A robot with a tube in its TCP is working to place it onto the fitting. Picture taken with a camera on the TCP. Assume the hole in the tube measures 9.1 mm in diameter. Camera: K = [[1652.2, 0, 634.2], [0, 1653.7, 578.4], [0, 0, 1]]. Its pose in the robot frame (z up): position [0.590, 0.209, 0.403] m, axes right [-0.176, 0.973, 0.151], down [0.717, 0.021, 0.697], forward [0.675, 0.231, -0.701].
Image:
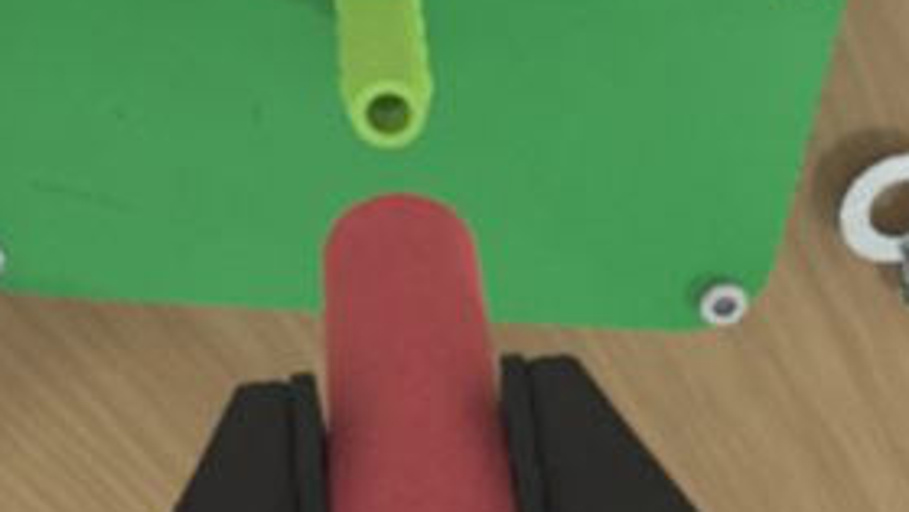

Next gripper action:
It's lined up and straight, so push it straight on.

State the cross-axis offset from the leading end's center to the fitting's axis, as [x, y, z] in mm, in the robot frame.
[0.1, 0.2, 0.0]

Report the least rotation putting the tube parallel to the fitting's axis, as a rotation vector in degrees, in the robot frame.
[0, 0, 0]

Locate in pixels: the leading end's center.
(400, 258)

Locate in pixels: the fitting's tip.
(388, 114)

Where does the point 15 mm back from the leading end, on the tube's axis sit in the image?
(410, 368)

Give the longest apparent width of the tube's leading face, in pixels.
155 px

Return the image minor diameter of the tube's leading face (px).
130 px

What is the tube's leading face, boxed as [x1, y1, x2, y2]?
[322, 190, 477, 321]

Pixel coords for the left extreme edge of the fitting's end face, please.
(352, 116)

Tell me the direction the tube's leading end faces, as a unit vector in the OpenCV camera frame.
[-0.15, -0.69, 0.70]

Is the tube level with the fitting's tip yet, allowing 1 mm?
no

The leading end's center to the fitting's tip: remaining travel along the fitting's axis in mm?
24.0 mm

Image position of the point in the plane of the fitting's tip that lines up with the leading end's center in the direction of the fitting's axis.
(386, 113)

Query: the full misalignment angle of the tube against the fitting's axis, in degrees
0°
